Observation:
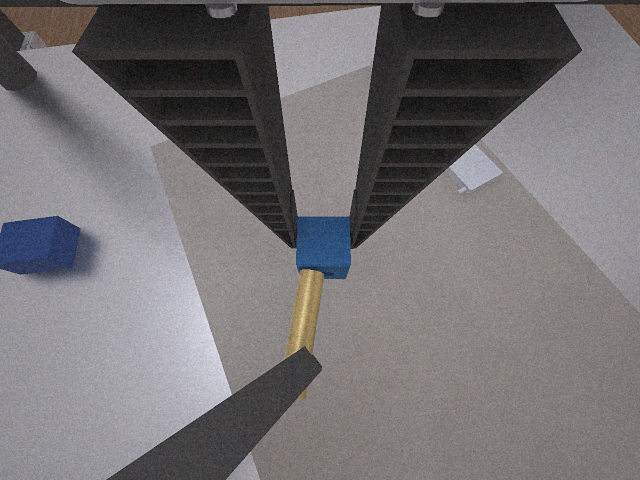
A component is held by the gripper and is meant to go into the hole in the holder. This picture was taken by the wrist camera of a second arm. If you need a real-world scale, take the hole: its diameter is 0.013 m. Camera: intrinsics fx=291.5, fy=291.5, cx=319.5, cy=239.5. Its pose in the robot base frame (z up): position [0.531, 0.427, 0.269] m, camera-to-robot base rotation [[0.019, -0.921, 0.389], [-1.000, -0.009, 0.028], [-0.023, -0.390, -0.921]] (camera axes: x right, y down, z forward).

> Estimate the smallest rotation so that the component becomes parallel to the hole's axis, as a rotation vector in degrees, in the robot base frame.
[0, -2, 8]
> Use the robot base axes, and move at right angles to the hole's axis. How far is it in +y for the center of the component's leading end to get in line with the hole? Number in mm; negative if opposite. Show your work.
Move right ≈ 5.5 mm, along [0.01, -1.00, -0.03]
Move away from the camera ≈ 14.1 mm, along [0.05, 0.03, -1.00]
y: 5.5 × -1.0 + 14.1 × 0.03 = -5.1 mm
Answer: -5.1
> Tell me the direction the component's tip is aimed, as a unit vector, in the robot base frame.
[0.99, -0.13, 0.02]
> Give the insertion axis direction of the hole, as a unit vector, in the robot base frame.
[1.00, 0.01, 0.05]
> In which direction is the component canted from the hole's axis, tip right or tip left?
Right
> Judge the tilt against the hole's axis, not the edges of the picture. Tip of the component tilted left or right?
Right
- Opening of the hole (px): (322, 275)
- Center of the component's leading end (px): (312, 273)
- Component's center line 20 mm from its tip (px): (305, 314)
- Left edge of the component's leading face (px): (299, 271)
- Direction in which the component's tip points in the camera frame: [0.15, -0.92, 0.37]
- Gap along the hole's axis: 2.5 mm
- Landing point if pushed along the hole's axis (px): (312, 268)
